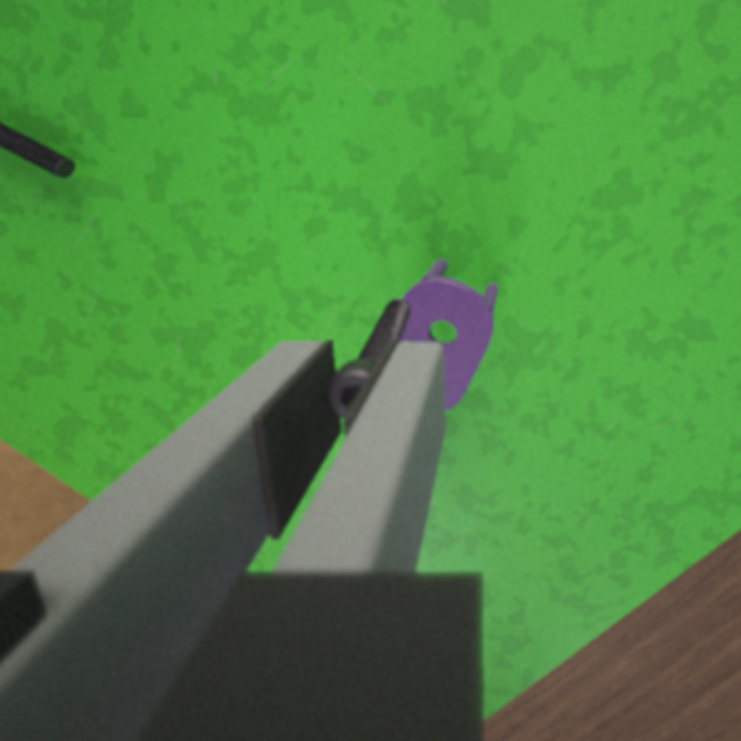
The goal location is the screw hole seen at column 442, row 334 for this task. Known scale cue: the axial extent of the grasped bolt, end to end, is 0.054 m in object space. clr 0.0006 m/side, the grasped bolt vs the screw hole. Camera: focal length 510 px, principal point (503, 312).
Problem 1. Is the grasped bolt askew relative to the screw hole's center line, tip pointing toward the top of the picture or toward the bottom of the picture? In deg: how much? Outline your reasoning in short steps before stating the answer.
Tip at (398, 309)
30 mm back along its center line: (379, 350)
If it were straight, that would be at (368, 345)
The difference has a component of 5.4 px toward the bottom of the picture
At about 3.77 px/mm, that's 5.4 / 3.77 = 1.4 mm
Its tail end leans asin(1.4 / 30) = 3° that way, so its tip points toward the top of the picture
Final answer: 3° up
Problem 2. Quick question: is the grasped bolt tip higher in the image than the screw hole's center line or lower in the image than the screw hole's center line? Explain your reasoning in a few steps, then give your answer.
Tip at (398, 309), screw hole at (442, 334)
Gap along the axis ≈ 9.8 mm
Pushed straight in, it lands at (405, 300)
Its miss has a component of 33.0 px toward the top of the picture
Scale that way ≈ 2.93 px/mm
Offset = 33.0 / 2.93 = 11.3 mm
Final answer: higher
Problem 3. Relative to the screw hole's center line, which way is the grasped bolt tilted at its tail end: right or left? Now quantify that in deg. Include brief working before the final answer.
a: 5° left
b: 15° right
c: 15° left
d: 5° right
Tip at (398, 309)
30 mm back along its center line: (379, 350)
If it were straight, that would be at (368, 345)
The difference has a component of 9.7 px right
At about 3.98 px/mm, that's 9.7 / 3.98 = 2.4 mm
Its tail end leans asin(2.4 / 30) = 5° that way, so its tip points left
Final answer: d
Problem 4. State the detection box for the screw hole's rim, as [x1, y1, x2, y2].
[428, 320, 456, 347]
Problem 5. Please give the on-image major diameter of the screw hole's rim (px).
28
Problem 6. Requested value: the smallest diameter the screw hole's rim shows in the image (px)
26
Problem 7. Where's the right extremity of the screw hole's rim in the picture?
(456, 334)
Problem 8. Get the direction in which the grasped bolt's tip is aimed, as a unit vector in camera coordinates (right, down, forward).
[-0.04, -0.34, 0.94]
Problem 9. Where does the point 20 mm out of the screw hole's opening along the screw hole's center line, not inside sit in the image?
(431, 357)
